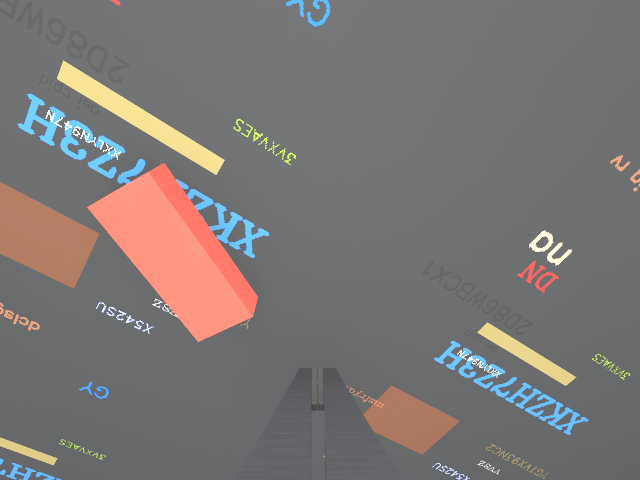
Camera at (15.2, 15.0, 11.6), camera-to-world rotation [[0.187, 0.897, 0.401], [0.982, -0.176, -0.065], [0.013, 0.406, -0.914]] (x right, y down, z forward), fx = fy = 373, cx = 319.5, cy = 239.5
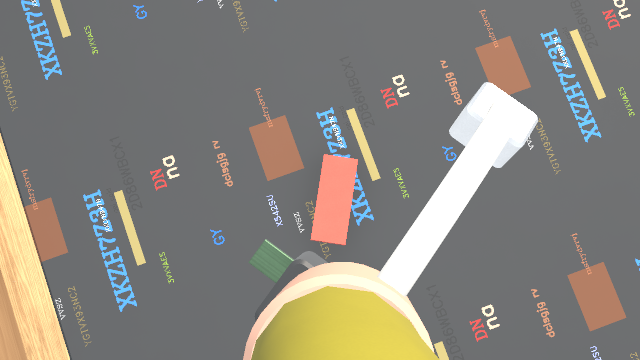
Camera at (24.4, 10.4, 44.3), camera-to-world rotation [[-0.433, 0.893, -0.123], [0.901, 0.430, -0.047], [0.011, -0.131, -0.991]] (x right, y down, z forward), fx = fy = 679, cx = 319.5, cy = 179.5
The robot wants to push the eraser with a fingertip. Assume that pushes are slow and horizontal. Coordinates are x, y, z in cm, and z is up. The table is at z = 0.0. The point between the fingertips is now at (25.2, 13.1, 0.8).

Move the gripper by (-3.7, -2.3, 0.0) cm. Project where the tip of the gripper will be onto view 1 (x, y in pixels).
(231, 300)

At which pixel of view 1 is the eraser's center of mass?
(182, 257)

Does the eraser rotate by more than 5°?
No

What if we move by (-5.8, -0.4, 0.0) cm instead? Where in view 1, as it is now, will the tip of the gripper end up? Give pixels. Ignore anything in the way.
(270, 233)
